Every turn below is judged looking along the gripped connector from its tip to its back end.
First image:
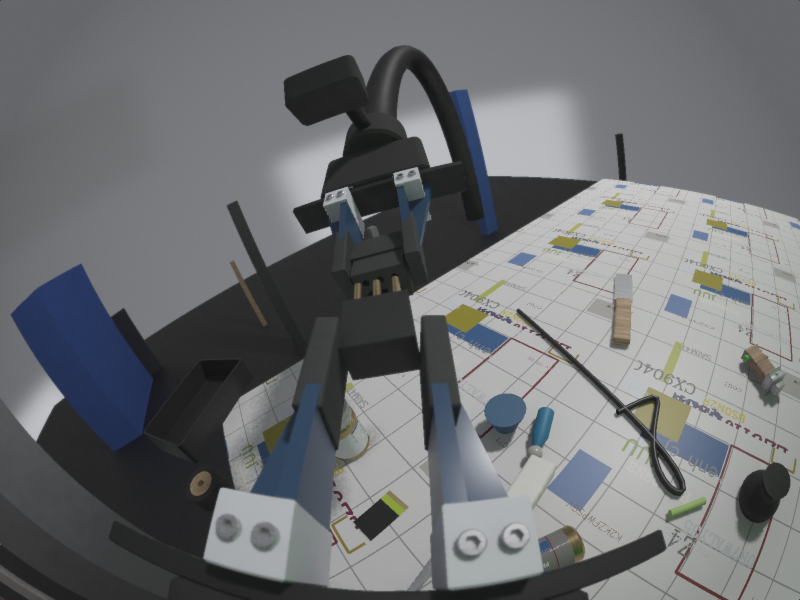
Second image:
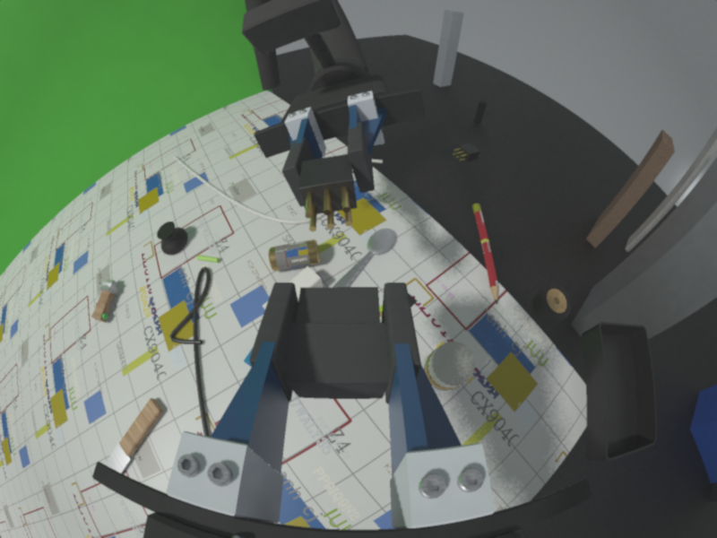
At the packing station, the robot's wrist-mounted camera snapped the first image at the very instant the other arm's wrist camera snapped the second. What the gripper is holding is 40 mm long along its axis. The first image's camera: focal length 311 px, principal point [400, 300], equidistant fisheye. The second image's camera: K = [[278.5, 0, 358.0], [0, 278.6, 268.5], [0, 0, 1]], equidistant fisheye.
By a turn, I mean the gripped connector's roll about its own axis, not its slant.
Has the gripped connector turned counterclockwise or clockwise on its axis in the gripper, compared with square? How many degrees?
8 degrees clockwise
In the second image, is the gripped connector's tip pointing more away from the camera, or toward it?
toward
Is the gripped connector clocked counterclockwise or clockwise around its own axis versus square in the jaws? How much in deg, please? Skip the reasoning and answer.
8 degrees clockwise
